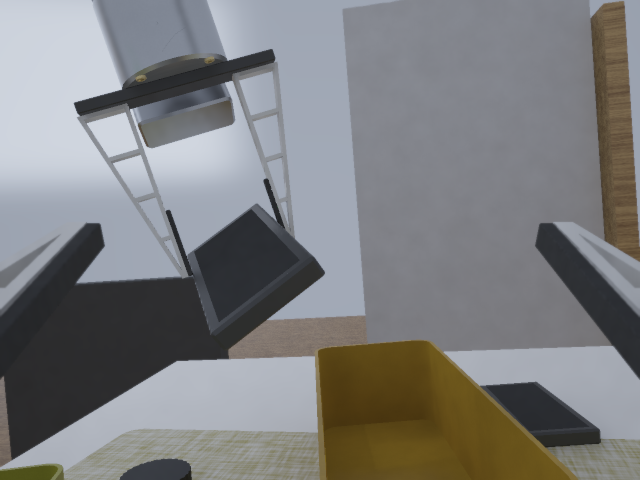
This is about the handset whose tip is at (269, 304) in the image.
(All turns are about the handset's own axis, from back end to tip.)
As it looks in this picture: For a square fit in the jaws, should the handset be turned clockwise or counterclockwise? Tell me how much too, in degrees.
19 degrees clockwise
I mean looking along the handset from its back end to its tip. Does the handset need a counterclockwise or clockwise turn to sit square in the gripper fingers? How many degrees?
19 degrees counterclockwise
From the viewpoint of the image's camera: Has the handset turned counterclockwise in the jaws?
Yes
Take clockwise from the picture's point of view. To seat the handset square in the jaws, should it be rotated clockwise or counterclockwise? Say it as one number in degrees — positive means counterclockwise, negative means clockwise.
-19
